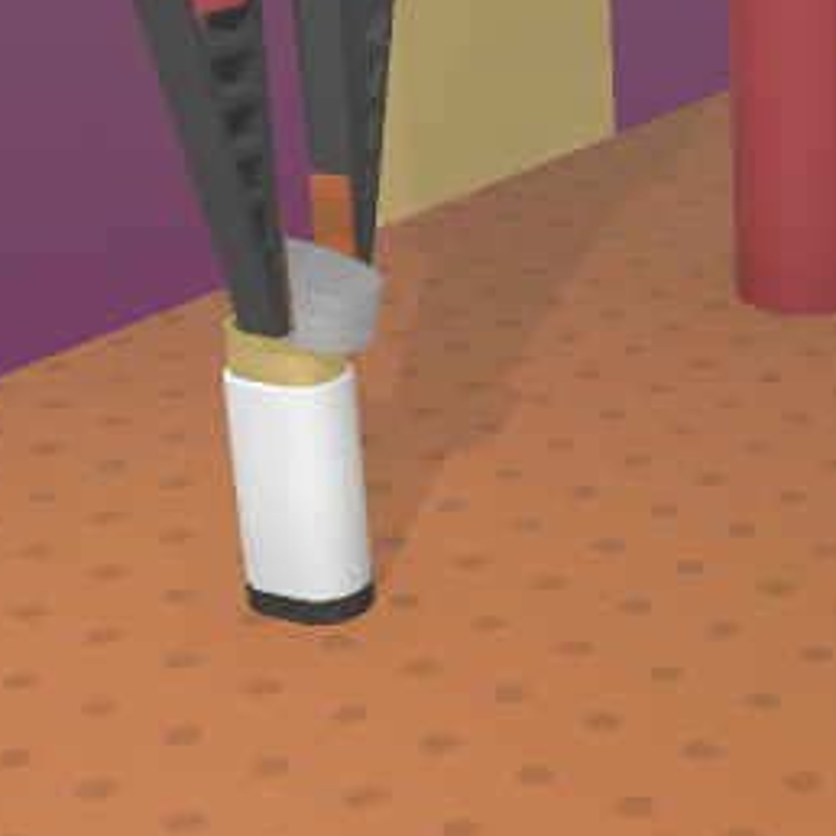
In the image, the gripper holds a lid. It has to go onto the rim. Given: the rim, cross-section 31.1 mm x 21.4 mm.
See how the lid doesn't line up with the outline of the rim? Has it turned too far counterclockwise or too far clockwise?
counterclockwise

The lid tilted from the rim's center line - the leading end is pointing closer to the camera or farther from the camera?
farther

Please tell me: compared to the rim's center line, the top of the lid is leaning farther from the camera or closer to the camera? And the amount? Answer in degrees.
closer, 7.1°

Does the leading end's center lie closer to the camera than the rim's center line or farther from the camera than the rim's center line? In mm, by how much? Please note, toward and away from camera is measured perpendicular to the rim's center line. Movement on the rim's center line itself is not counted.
Hard to tell from this view: probably between 20.0 mm closer and 9.0 mm closer. I'd look again from closer, or from another side.

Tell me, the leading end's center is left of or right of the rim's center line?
right

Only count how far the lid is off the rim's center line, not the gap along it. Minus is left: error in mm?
5.5 mm

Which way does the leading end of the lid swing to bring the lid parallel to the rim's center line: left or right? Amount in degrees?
right, 12.6°

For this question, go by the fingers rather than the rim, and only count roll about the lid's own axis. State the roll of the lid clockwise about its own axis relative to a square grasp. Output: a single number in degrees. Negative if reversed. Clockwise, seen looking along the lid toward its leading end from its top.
-3.8

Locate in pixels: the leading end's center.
(305, 324)

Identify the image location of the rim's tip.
(283, 323)

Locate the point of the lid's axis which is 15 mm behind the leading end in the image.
(314, 269)

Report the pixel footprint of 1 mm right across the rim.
4.0

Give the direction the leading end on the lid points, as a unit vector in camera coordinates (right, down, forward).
[-0.23, 0.86, 0.45]

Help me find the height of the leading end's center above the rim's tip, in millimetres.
4.8 mm

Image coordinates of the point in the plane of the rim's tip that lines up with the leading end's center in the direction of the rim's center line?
(307, 342)

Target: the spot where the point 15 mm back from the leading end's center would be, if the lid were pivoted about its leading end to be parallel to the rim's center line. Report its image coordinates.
(300, 266)
